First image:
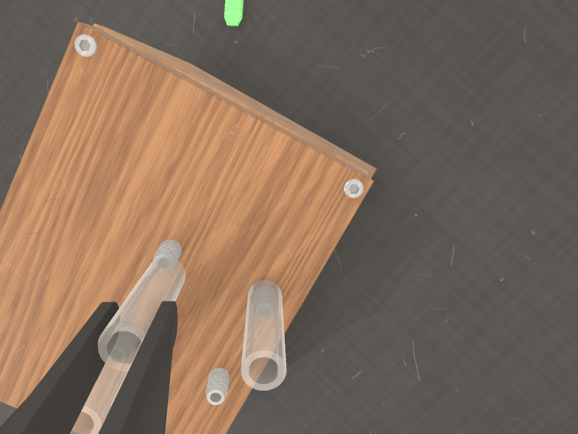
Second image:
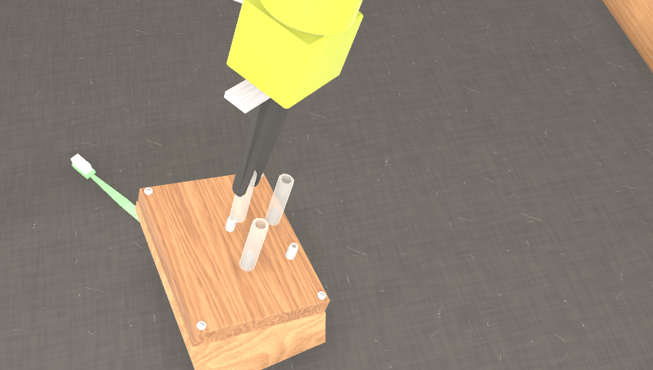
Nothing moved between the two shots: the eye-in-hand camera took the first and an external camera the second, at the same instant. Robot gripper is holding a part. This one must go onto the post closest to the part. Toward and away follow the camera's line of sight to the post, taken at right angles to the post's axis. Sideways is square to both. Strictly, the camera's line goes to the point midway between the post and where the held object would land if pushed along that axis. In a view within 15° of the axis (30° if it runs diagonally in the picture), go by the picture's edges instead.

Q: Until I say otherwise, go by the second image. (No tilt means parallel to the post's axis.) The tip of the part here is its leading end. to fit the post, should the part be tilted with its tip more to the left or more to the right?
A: left

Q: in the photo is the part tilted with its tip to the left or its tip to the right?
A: right

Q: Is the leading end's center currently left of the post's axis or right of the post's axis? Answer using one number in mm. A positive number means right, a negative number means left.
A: 3.5

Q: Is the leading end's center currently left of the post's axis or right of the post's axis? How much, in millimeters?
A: right, 3.5 mm

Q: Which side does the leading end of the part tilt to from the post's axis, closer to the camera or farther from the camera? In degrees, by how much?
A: closer, 1°

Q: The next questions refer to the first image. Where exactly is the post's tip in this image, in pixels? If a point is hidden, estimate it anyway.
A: (163, 263)

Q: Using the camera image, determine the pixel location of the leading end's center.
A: (166, 274)

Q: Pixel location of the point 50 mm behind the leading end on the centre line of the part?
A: (125, 346)

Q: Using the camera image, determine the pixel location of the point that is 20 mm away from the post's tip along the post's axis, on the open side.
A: (149, 286)

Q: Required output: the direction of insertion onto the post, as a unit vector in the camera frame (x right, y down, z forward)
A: [-0.04, -0.26, 0.96]

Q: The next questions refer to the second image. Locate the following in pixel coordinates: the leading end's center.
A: (237, 217)

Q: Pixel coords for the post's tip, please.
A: (232, 217)

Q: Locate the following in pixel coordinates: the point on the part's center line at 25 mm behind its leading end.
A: (242, 196)

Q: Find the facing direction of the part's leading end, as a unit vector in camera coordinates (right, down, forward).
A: [-0.25, 0.69, 0.68]

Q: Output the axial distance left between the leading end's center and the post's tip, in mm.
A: 2.3 mm

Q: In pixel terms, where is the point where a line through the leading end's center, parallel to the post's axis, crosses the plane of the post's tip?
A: (237, 218)

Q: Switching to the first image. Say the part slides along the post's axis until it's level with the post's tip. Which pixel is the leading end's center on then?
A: (168, 271)
